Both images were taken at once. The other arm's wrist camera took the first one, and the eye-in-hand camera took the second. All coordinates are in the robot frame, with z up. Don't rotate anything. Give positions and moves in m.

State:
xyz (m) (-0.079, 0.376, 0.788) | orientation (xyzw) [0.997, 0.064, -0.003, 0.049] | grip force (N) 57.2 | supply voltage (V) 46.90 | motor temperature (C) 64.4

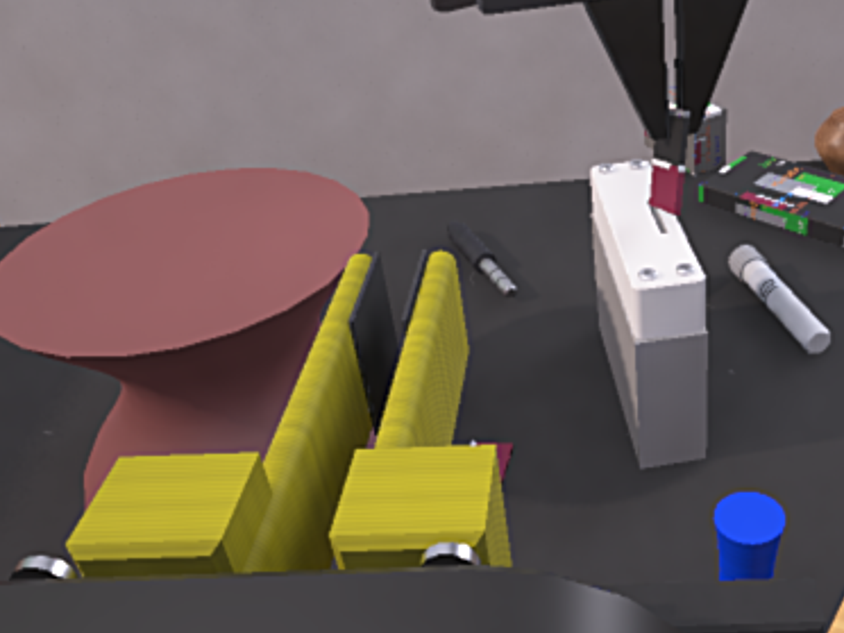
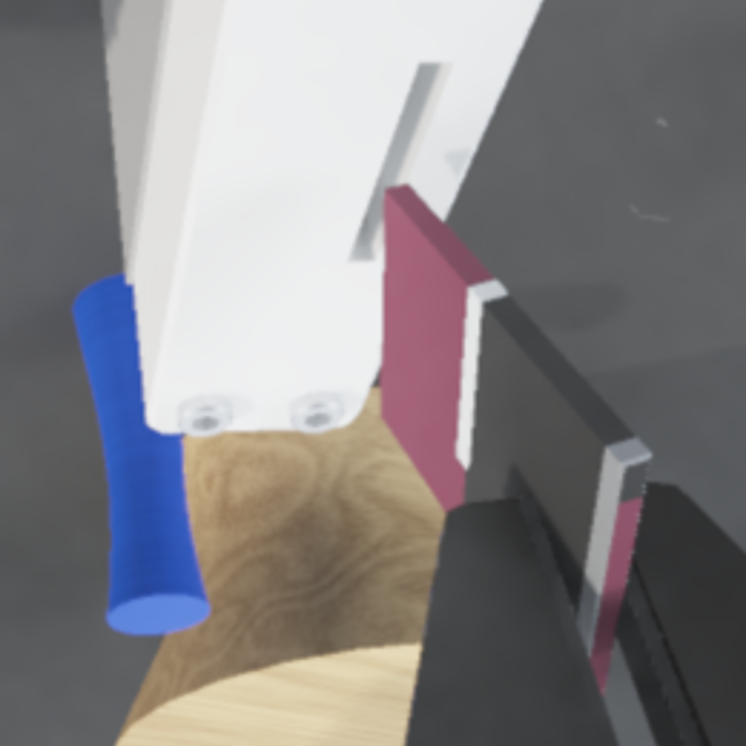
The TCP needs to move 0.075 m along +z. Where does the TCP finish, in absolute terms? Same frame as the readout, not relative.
(-0.079, 0.376, 0.863)
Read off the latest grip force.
57.2 N
